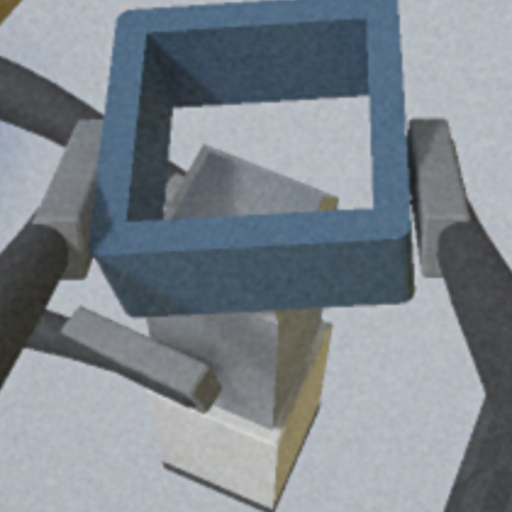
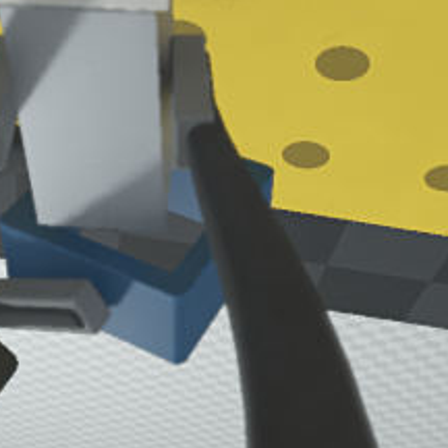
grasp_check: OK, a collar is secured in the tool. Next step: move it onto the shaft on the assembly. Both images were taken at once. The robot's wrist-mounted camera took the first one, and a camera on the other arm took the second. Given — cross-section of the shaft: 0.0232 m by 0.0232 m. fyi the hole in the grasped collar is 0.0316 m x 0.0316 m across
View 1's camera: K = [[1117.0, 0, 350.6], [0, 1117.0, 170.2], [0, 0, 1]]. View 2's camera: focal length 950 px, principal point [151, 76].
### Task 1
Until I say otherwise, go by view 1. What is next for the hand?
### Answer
Tilt the collar's rear end 8.8° right and 3.9° toward the camera, pivoting on its leading end. Turn it 23.2° clockwise, as seen from its rear end. Shift the collar 4.7 mm left and 3.7 mm toward the camera. Then guide it straight on.
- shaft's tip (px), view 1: [239, 224]
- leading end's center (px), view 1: [271, 187]
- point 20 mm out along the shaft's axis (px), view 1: [237, 156]
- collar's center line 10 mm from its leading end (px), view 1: [261, 149]
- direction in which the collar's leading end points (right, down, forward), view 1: [0.08, 0.55, 0.83]
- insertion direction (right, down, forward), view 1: [-0.08, 0.50, 0.86]
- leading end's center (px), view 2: [140, 193]
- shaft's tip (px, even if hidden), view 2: [110, 186]
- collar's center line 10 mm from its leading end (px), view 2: [141, 230]
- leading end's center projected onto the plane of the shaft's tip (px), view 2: [139, 176]
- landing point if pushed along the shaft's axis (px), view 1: [270, 203]
